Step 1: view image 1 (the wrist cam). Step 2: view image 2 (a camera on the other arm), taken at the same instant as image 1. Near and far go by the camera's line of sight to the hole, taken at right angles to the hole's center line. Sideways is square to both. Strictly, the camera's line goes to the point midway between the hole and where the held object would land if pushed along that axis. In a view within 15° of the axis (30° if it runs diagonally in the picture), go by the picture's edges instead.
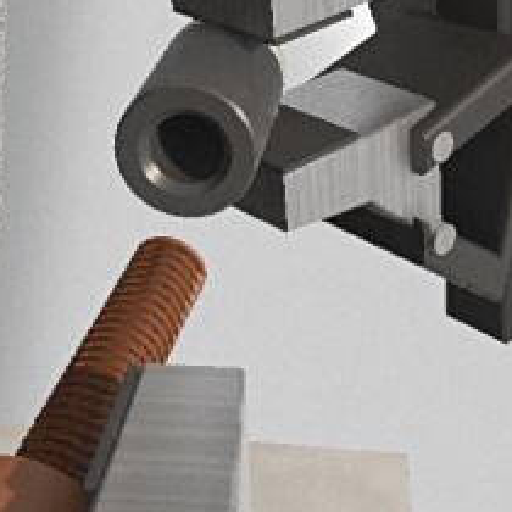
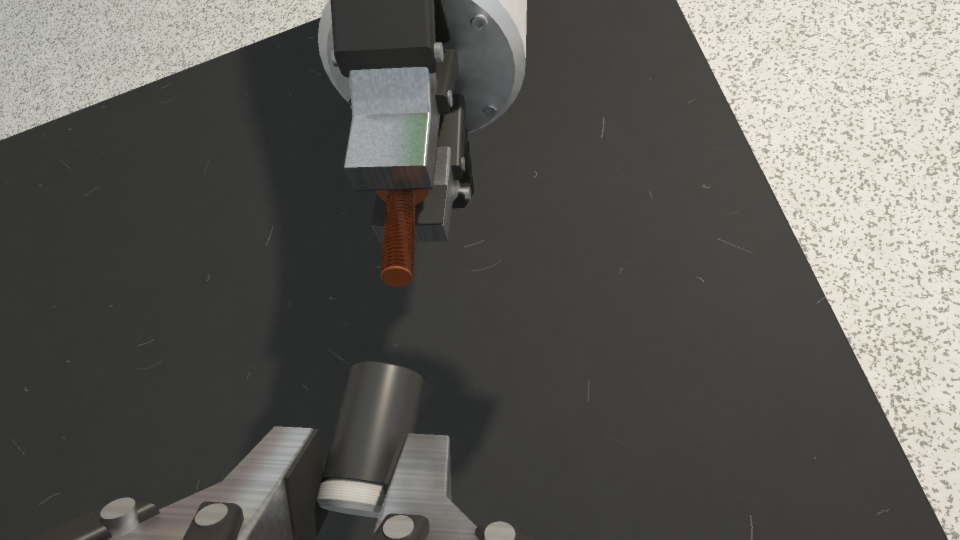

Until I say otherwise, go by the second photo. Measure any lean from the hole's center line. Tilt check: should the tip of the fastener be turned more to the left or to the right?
left
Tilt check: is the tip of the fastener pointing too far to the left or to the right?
right
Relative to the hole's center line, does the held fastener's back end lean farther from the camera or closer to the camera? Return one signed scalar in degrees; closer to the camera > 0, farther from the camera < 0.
-12
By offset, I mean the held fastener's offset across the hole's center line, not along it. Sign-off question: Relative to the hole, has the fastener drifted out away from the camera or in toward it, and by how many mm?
In toward the camera, 2.4 mm
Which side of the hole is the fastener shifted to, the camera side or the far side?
The camera side, 2.4 mm.
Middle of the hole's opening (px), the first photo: [185, 152]
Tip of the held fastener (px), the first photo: [171, 265]
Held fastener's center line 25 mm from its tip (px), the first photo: [68, 454]
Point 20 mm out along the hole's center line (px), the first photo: [146, 230]
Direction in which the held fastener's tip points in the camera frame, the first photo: [0.22, -0.43, 0.87]
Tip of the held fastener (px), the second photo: [396, 277]
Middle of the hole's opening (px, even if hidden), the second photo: [388, 374]
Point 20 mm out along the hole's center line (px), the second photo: [405, 296]
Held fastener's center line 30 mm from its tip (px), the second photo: [401, 193]
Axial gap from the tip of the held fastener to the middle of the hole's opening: 23.4 mm
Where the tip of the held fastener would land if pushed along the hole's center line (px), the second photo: [375, 369]
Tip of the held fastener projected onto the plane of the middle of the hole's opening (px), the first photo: [212, 170]
